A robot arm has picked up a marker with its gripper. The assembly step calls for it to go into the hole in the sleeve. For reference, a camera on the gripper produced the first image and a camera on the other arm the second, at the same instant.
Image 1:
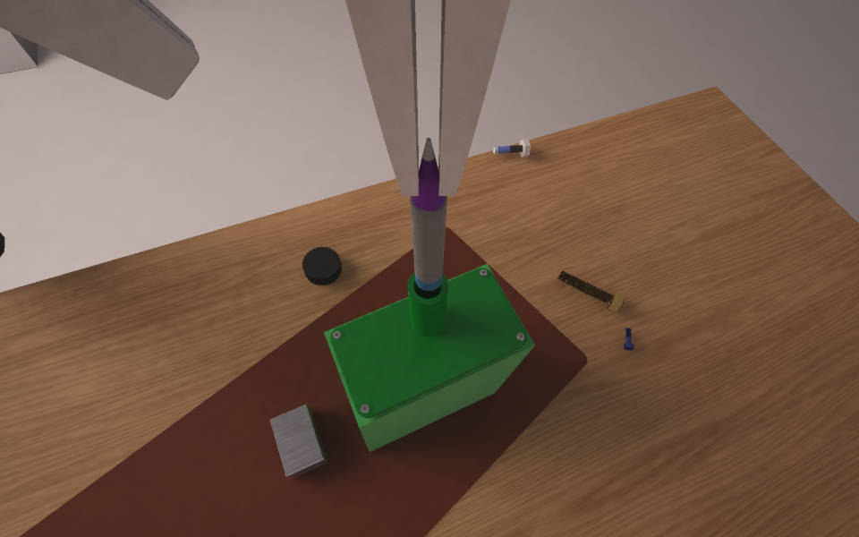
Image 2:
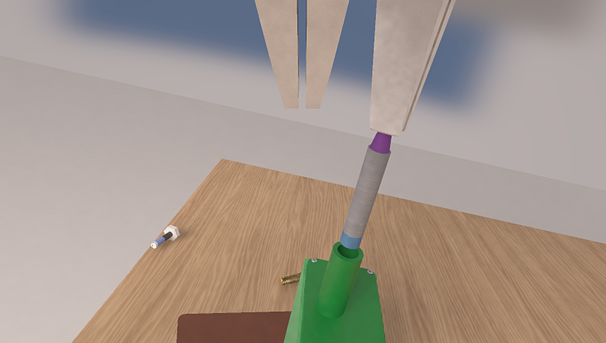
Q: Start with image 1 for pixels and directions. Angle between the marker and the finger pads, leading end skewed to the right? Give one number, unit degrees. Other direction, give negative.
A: -0.1
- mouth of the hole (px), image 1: [427, 285]
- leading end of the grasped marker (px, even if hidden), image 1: [428, 279]
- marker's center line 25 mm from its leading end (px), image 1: [428, 257]
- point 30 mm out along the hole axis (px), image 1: [427, 259]
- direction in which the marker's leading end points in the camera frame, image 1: [0.00, 0.45, 0.89]
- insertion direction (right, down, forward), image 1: [0.00, 0.45, 0.89]
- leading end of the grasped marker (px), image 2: [349, 243]
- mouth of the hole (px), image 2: [348, 251]
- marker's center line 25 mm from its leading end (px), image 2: [358, 214]
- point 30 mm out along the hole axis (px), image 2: [359, 216]
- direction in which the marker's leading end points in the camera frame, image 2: [-0.20, 0.87, 0.44]
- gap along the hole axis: 6 mm
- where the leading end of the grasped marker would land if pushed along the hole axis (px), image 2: [347, 250]
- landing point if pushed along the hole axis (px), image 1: [428, 284]
